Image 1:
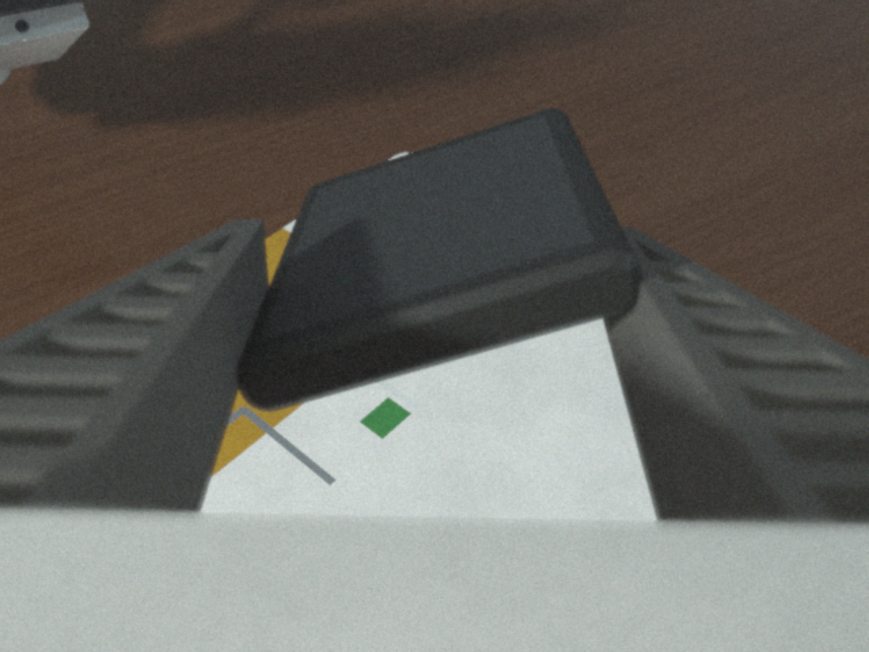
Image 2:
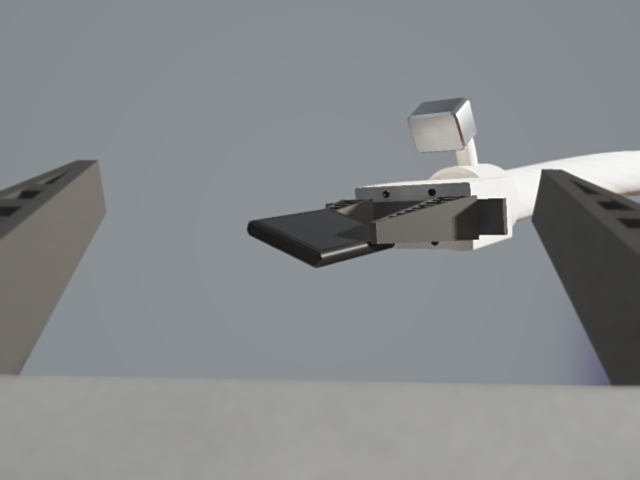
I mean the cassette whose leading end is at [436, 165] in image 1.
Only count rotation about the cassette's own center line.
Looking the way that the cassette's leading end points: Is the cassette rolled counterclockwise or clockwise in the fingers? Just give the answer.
counterclockwise
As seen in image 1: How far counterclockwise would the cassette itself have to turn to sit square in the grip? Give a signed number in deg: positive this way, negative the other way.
-20
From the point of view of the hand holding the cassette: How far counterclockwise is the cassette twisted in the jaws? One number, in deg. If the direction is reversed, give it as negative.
20
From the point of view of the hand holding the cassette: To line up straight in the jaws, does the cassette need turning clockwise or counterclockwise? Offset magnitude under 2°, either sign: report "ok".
clockwise
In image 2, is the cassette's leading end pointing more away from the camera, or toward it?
toward
